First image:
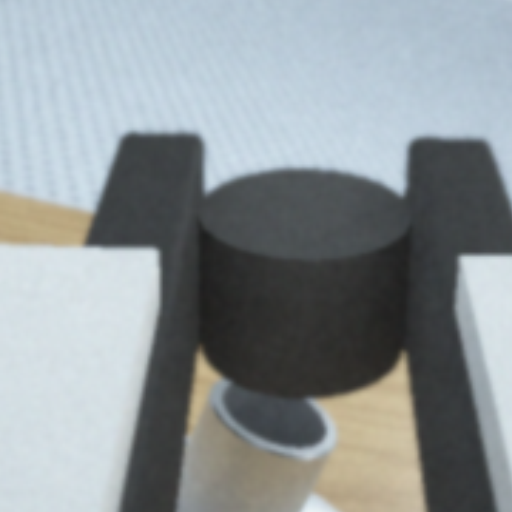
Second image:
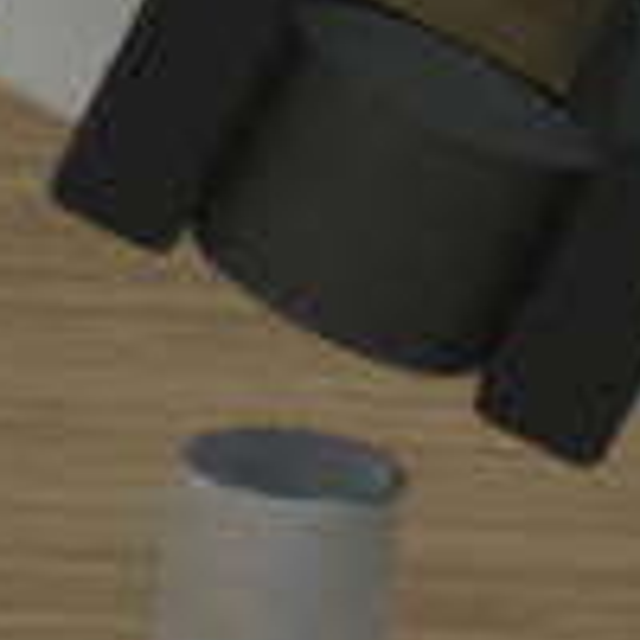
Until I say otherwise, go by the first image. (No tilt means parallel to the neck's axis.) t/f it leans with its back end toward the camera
true

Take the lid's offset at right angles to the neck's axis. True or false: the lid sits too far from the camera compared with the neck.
False

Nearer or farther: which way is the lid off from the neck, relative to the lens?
Nearer

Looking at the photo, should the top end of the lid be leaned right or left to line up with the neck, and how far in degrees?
Right, 19°

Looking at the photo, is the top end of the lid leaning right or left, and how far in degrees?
Left, 19°

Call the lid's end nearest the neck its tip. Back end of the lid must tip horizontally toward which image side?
Right
